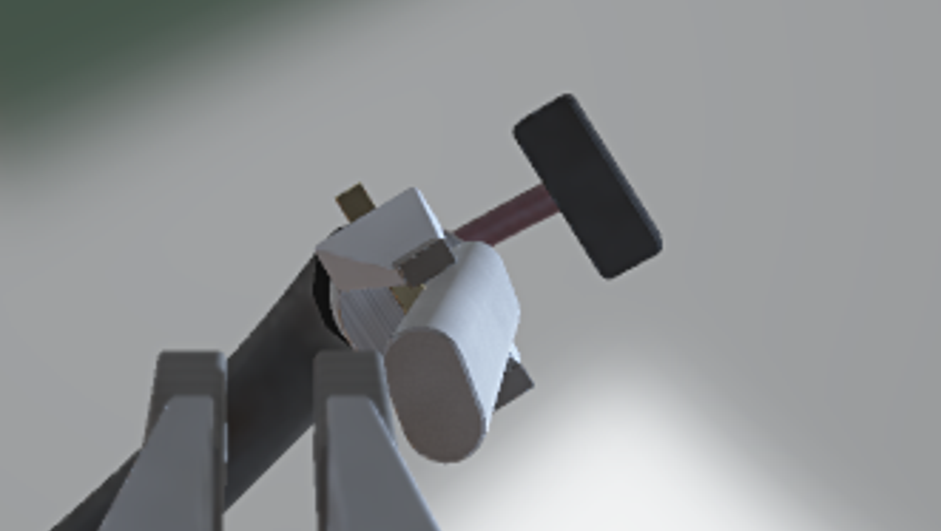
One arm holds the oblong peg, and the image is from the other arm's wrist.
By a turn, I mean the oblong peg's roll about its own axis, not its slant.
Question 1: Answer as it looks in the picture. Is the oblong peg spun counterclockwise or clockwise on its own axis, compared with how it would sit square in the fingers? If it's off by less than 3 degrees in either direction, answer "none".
Clockwise
